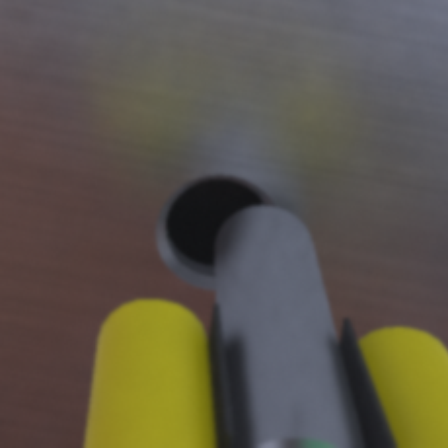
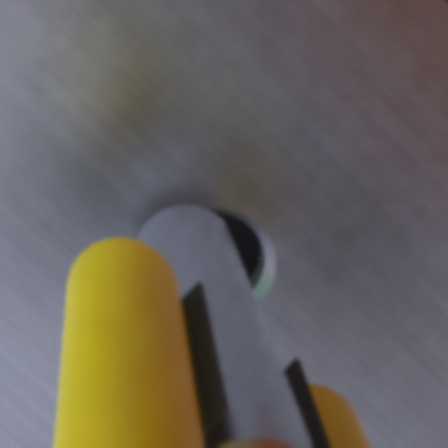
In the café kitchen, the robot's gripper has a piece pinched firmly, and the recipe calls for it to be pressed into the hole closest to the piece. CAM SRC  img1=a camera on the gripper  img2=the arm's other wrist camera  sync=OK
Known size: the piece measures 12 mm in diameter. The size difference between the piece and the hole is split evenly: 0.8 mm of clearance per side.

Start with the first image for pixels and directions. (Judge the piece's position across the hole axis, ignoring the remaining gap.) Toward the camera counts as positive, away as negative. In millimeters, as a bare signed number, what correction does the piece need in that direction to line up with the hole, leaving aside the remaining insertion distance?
2

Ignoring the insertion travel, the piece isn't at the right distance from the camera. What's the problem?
It's too far from the camera.

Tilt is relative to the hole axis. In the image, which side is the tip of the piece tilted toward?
Right

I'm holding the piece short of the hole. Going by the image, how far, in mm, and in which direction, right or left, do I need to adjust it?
5 mm, left
